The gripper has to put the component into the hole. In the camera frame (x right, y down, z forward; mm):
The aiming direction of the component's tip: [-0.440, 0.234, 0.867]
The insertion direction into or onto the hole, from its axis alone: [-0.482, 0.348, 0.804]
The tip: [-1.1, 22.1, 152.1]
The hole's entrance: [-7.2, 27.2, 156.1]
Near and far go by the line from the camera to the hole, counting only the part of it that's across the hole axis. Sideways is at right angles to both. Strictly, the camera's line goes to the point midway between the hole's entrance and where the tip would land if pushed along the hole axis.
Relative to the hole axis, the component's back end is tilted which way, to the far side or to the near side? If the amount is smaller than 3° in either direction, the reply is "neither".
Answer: Near side
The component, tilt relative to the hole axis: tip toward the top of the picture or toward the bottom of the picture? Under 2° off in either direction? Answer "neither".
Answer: Up
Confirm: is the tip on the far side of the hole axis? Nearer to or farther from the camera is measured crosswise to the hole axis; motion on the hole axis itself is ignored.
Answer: Yes
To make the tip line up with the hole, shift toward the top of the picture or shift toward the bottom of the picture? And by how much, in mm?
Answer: 1 mm down
